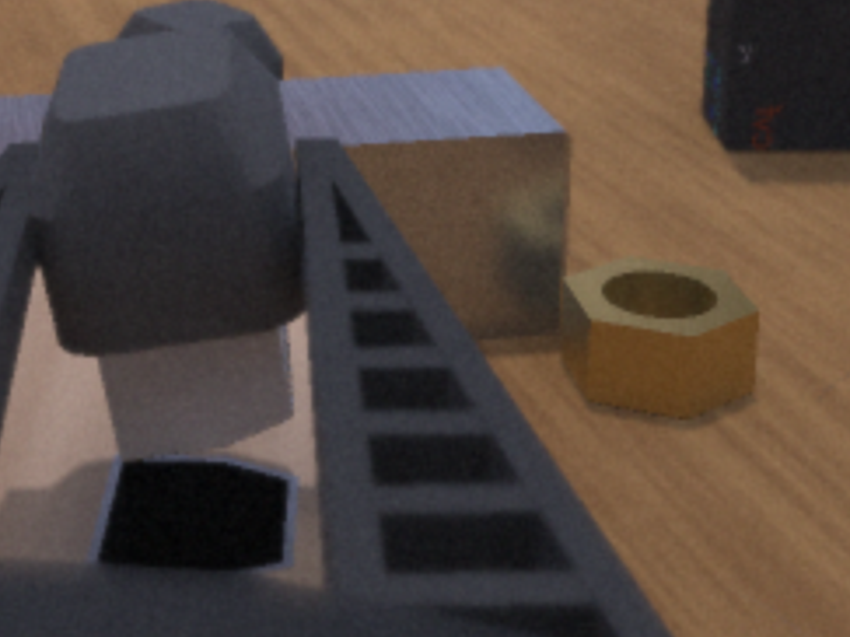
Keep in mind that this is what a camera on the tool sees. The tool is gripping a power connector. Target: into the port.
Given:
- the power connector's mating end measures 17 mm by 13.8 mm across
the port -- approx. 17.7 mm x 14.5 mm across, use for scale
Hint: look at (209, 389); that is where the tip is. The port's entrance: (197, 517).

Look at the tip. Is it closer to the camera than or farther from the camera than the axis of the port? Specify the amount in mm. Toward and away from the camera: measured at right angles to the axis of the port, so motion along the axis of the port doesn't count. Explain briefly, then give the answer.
Tip at (209, 389), port at (197, 517)
Gap along the axis ≈ 9.1 mm
Pushed straight in, it lands at (211, 488)
Its miss has a component of 28.6 px farther from the camera
Scale that way ≈ 6.48 px/mm
Offset = 28.6 / 6.48 = 4.4 mm
=> 4.4 mm farther
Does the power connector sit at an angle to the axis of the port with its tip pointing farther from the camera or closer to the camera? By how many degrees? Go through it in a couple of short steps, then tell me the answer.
If it were straight, the power connector would be seen about 63° from end-on
It's seen about 57° from end-on
Its upper end leans 63 - 57 = 6° closer to the camera, so its tip points farther from the camera
=> 6 degrees farther
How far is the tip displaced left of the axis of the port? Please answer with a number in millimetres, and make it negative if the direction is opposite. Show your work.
Tip at (209, 389), port at (197, 517)
Gap along the axis ≈ 9.1 mm
Pushed straight in, it lands at (211, 488)
Its miss has a component of 14.7 px right
Scale that way ≈ 12.15 px/mm
Offset = 14.7 / 12.15 = 1.2 mm
=> -1.2
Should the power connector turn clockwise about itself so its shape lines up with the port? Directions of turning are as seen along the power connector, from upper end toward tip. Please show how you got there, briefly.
Across its tip, its midline runs from (126, 401) to (292, 377)
Matched to the port, that would run from (127, 398) to (292, 380)
So it's rolled about 4° counterclockwise
=> yes
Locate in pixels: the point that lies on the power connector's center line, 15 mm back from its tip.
(176, 230)
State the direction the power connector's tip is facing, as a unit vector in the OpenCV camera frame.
[0.17, 0.92, 0.36]
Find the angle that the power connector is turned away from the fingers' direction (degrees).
87
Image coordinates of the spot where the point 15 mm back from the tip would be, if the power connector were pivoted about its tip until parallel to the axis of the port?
(205, 218)
